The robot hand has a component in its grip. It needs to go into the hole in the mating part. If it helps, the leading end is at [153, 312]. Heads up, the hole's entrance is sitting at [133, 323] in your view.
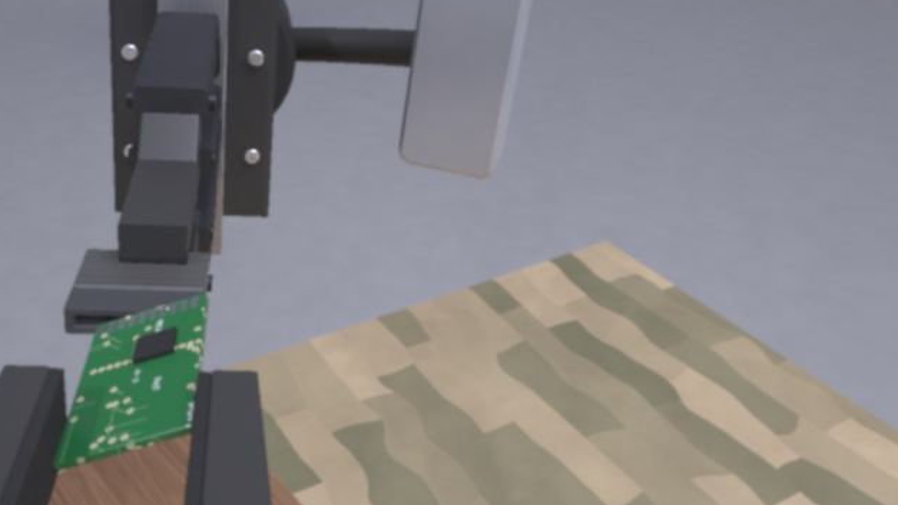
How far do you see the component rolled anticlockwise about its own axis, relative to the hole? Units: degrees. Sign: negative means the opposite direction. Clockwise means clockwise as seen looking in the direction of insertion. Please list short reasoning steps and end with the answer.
Across its leading end, its midline runs from [99, 328] to [207, 295]
Matched to the hole, that would run from [94, 310] to [211, 313]
So it's rolled about 21° anticlockwise
So: 21
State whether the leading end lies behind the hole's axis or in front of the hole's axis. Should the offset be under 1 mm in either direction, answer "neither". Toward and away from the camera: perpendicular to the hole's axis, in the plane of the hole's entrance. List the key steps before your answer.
Leading end at [153, 312], hole at [133, 323]
Gap along the axis ≈ 1.7 mm
Pushed straight in, it lands at [154, 307]
Its miss has a component of 19.9 px toward the viewer
Scale that way ≈ 4.59 px/mm
Offset = 19.9 / 4.59 = 4.3 mm
So: in front
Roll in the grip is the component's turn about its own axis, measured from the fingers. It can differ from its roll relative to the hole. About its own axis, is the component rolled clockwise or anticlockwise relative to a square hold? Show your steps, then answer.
Across its leading end, its midline runs from [99, 328] to [207, 295]
Square in the fingers, that would run from [94, 310] to [211, 313]
So it's rolled about 21° anticlockwise
So: anticlockwise
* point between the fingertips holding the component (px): [132, 405]
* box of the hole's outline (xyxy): [74, 317, 191, 329]
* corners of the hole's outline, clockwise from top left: [74, 317], [191, 320], [191, 329], [75, 326]
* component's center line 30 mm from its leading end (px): [129, 422]
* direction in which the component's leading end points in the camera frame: [-0.04, -0.39, 0.92]
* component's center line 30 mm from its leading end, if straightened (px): [129, 422]
